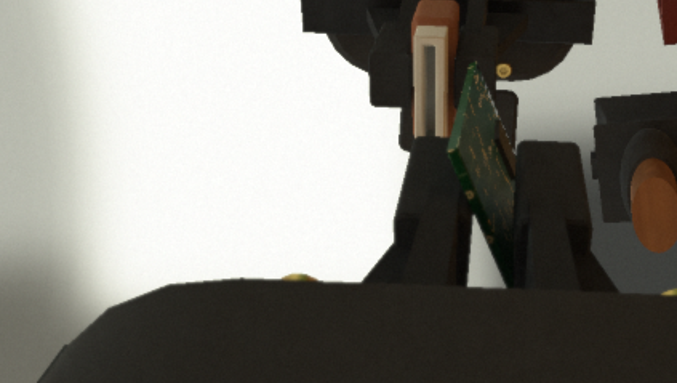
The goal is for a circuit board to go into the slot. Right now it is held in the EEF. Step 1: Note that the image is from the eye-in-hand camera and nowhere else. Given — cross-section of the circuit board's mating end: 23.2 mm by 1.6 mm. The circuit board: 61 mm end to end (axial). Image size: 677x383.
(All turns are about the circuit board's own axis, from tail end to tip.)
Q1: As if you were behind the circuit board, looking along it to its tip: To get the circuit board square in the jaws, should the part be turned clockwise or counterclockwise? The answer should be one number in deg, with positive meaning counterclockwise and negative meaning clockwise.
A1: -24
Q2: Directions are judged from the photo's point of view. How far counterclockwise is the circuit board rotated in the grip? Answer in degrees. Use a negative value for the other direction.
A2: 24
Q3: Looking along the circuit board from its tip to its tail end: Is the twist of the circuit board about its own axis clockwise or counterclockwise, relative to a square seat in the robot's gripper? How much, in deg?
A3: Clockwise, 24°
